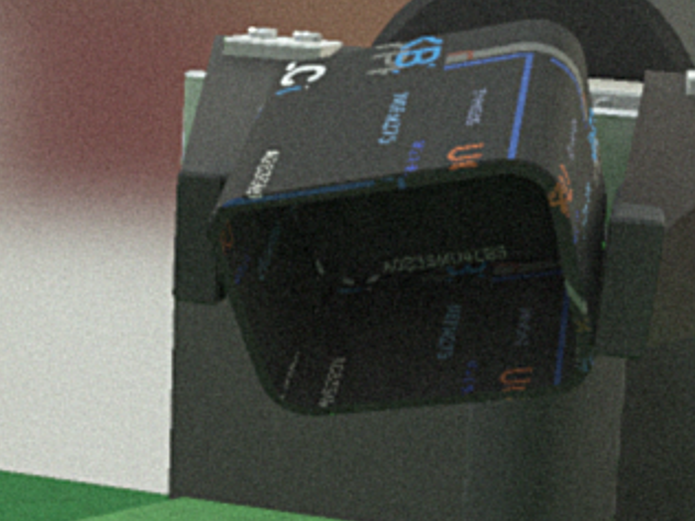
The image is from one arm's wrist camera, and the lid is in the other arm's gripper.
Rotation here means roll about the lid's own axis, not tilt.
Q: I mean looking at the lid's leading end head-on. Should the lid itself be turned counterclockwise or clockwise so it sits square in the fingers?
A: clockwise
